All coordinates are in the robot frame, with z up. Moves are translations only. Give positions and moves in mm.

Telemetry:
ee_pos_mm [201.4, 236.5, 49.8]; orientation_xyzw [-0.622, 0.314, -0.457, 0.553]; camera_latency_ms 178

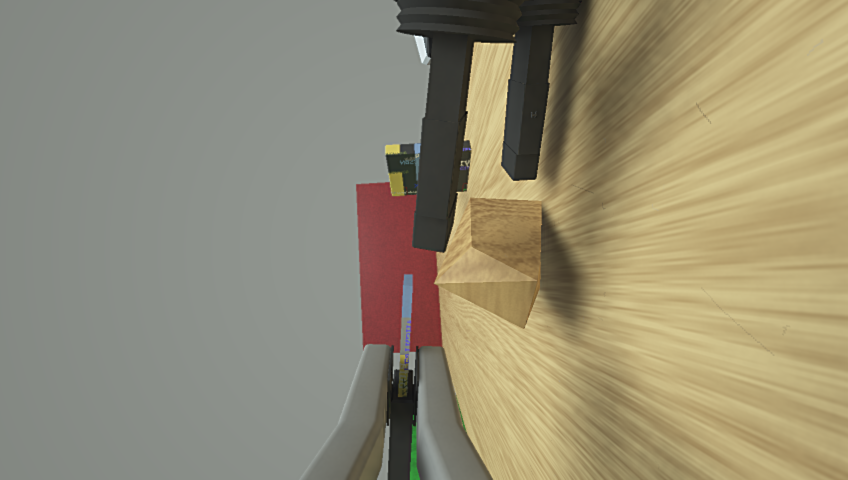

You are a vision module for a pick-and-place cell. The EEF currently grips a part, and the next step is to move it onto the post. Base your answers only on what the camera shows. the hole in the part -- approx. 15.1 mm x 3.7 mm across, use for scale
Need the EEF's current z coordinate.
49.8
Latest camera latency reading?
178 ms
